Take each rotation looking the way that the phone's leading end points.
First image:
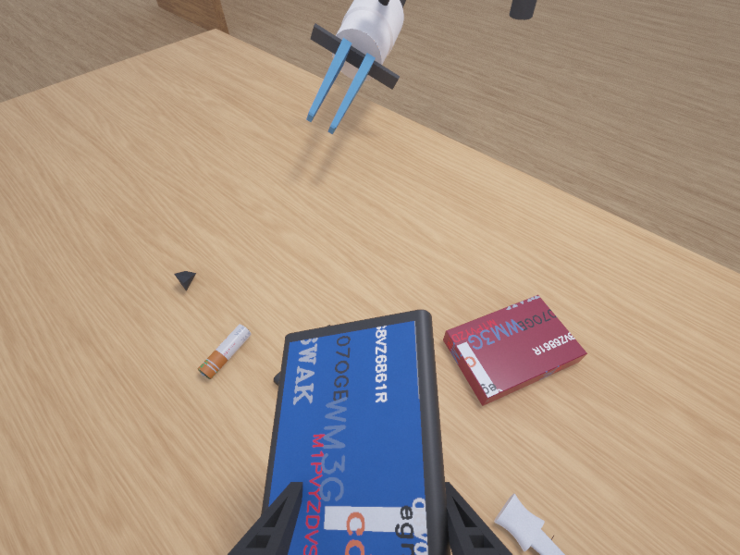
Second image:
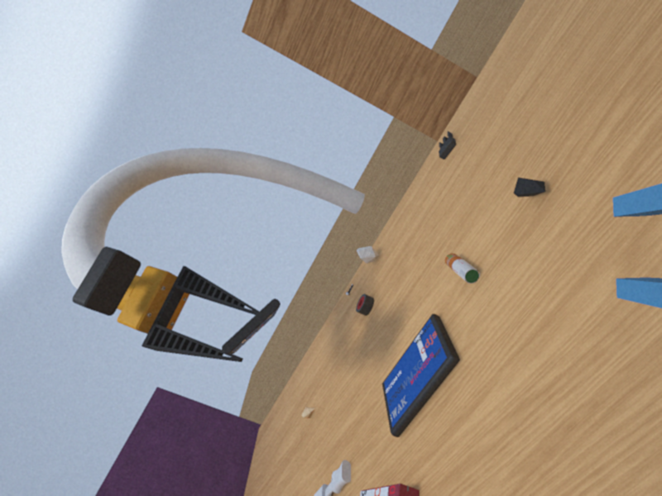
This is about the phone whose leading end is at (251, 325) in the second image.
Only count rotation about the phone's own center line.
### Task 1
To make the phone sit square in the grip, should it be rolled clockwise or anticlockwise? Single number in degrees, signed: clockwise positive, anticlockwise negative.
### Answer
24.6

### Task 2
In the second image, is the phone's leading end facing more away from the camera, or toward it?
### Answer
toward
